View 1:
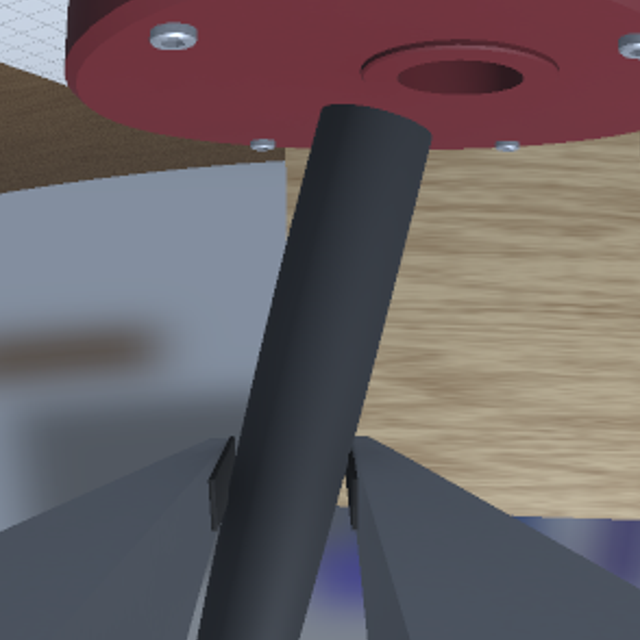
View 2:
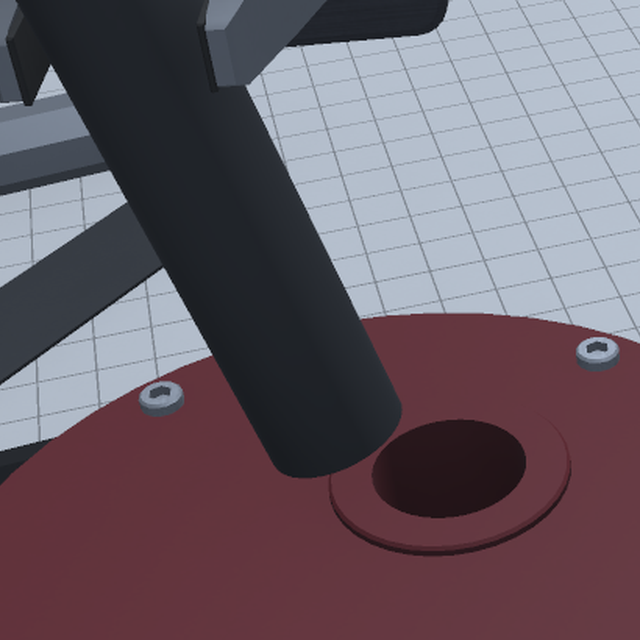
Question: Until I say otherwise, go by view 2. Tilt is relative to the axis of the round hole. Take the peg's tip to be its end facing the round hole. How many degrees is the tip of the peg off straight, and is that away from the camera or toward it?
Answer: 4°, toward the camera
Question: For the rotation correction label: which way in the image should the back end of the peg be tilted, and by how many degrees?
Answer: Right, 14°
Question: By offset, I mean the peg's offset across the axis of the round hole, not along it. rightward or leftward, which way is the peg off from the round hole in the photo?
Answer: leftward
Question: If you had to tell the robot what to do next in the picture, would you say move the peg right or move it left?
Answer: I'd say move it right.
